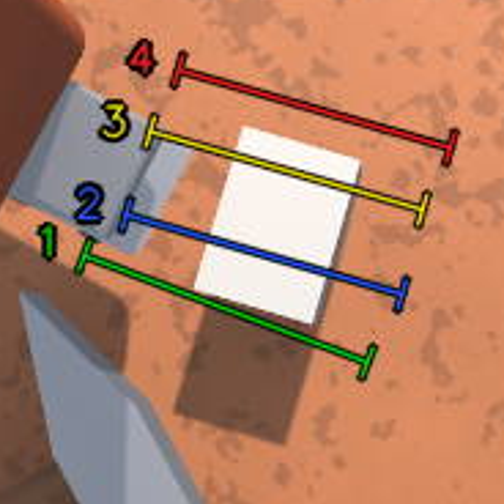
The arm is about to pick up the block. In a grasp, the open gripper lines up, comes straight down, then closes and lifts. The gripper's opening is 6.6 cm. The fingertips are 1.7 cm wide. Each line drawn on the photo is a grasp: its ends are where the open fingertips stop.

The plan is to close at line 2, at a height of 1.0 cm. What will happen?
It's held firmly, and lifts cleanly.
